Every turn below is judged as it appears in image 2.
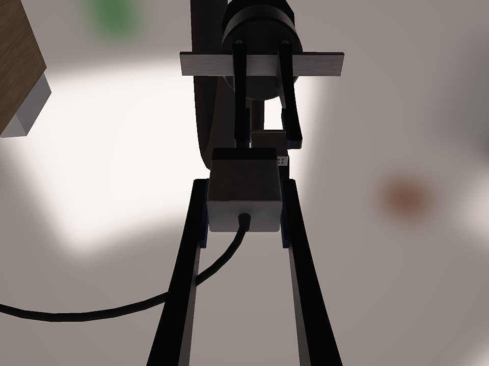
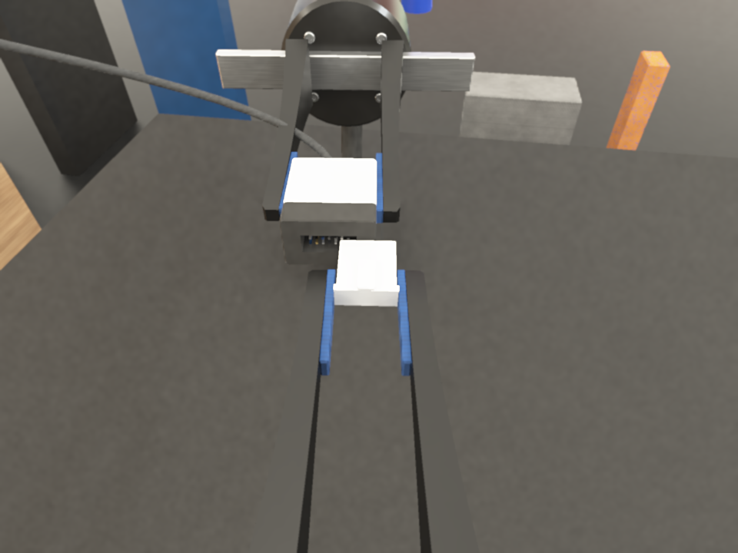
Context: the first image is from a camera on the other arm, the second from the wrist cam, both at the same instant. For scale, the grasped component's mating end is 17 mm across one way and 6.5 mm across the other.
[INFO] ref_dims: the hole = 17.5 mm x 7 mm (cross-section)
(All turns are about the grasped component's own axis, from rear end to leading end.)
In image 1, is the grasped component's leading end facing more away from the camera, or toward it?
Toward
